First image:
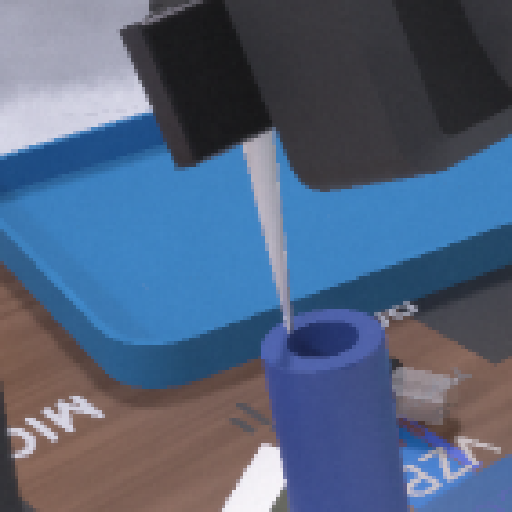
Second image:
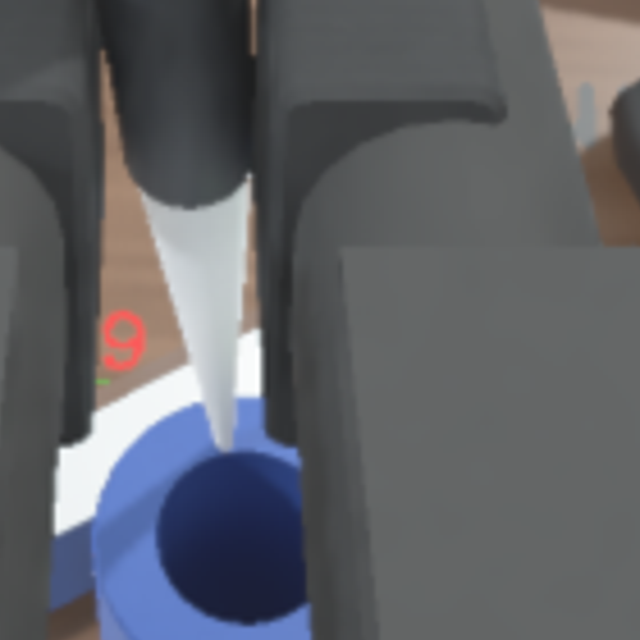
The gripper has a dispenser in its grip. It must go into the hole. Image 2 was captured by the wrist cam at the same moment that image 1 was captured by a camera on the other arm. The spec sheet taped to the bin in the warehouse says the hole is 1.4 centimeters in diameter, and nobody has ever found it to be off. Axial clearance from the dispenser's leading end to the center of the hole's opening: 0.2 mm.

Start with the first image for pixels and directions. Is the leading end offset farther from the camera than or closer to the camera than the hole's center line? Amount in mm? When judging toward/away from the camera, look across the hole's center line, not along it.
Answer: Farther, 5.0 mm

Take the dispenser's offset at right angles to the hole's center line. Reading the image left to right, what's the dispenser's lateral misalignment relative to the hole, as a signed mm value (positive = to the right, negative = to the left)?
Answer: -5.8 mm

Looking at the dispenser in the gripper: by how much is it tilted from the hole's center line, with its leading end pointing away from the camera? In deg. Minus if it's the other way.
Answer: 5

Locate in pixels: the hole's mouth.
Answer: (322, 339)

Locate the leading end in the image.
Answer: (290, 330)

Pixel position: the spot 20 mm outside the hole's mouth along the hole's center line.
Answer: (308, 245)

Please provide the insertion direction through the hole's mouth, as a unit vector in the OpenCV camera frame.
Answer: [0.10, 0.84, 0.54]

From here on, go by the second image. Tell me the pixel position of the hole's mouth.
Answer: (246, 536)

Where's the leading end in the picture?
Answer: (224, 443)

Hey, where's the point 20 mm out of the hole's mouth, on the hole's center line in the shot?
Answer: (254, 433)

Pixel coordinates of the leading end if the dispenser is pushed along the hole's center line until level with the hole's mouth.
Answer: (224, 444)

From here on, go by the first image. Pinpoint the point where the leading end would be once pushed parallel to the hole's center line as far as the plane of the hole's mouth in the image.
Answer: (290, 331)

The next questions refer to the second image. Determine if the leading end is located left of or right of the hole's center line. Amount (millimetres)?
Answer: Left, 2.1 mm
